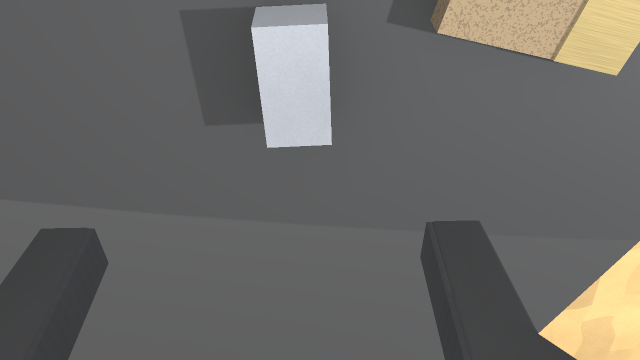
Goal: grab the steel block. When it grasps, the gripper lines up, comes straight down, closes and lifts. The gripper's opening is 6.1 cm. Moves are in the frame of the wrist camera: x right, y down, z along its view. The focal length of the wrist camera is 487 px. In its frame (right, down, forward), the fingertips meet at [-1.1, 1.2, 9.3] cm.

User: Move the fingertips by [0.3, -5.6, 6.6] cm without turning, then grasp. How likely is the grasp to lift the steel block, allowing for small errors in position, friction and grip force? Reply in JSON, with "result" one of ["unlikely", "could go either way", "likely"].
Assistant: {"result": "unlikely"}

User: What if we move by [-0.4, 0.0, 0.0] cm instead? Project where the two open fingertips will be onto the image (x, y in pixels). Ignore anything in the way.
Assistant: [80, 245] and [401, 239]

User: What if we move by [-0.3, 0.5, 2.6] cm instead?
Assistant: [139, 250] and [389, 245]

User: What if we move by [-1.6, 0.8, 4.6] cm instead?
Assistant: [117, 251] and [332, 247]
